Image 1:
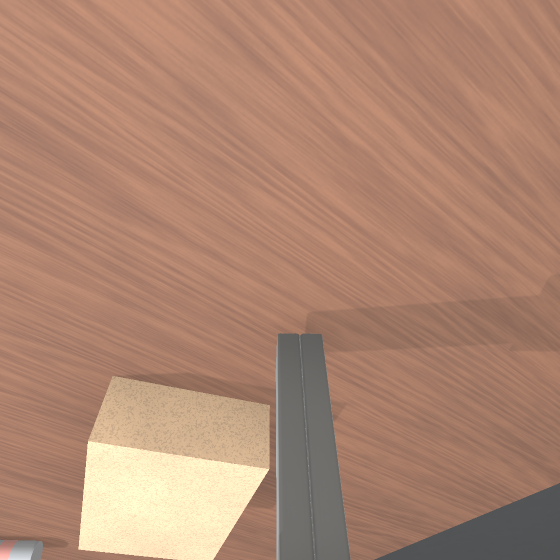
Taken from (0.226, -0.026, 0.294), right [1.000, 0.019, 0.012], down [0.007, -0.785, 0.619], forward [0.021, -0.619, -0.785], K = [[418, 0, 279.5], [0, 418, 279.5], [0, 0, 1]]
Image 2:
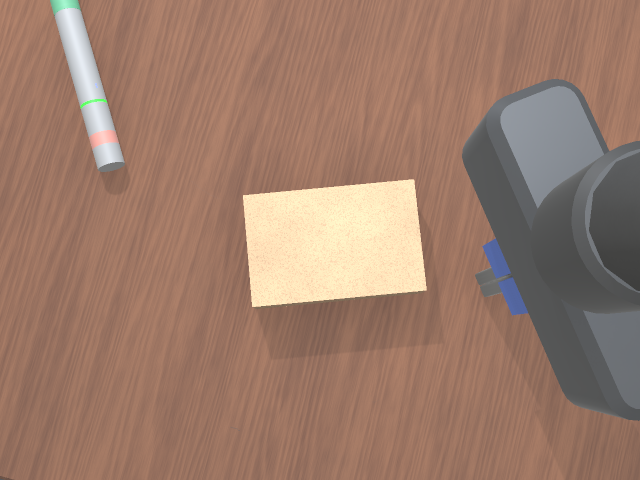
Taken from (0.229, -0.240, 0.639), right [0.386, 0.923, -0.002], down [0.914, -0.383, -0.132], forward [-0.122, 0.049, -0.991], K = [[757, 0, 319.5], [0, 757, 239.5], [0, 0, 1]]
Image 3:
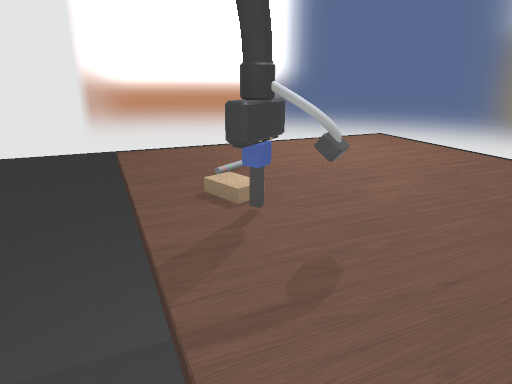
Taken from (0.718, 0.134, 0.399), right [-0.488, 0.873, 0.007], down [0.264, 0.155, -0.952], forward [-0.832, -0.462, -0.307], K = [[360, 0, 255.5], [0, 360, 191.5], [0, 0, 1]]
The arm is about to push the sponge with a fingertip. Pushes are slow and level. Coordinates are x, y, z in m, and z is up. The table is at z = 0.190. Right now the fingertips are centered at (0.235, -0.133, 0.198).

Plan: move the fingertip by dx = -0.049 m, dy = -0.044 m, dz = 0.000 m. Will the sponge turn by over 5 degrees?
Yes

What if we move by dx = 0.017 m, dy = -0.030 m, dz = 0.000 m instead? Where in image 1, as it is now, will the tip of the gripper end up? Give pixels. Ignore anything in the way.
(339, 403)

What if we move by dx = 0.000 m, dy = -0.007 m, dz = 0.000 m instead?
(297, 364)
